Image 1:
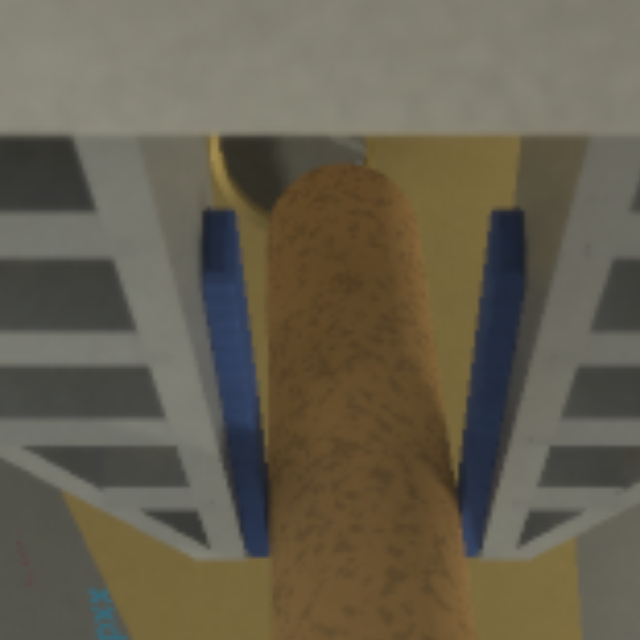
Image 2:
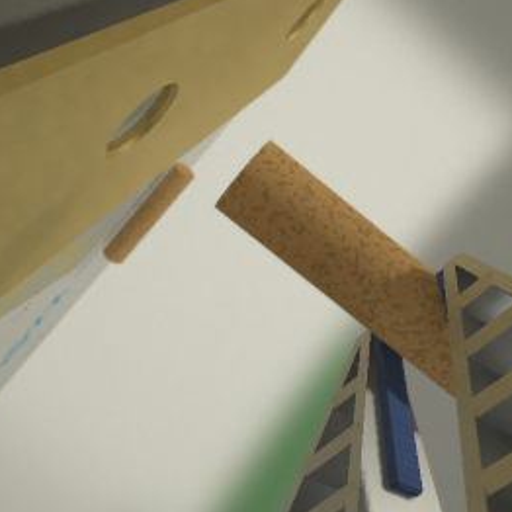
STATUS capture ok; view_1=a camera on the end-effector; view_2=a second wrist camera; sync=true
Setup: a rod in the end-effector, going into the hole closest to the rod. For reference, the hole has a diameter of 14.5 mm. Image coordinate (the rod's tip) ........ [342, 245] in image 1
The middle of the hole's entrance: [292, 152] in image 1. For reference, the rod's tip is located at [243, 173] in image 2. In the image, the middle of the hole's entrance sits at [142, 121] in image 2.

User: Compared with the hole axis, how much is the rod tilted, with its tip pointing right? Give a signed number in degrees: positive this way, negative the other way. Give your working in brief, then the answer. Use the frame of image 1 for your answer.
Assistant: Tip at [342, 245]
30 mm back along its center line: [359, 454]
If it were straight, that would be at [346, 449]
The difference has a component of 13.0 px right
At about 13.05 px/mm, that's 13.0 / 13.05 = 1.0 mm
Its tail end leans asin(1.0 / 30) = 2° that way, so its tip points left
Answer: -2
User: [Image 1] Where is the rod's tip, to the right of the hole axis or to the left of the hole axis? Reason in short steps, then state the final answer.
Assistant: Tip at [342, 245], hole at [292, 152]
Gap along the axis ≈ 17.5 mm
Pushed straight in, it lands at [341, 153]
Its miss has a component of 48.6 px right
Scale that way ≈ 10.22 px/mm
Offset = 48.6 / 10.22 = 4.8 mm
Answer: Right
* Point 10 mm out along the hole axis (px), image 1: [291, 203]
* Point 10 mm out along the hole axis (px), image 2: [191, 162]
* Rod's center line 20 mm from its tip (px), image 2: [339, 251]
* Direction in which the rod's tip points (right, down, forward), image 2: [-0.77, -0.63, -0.08]
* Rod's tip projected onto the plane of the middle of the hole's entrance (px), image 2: [158, 99]
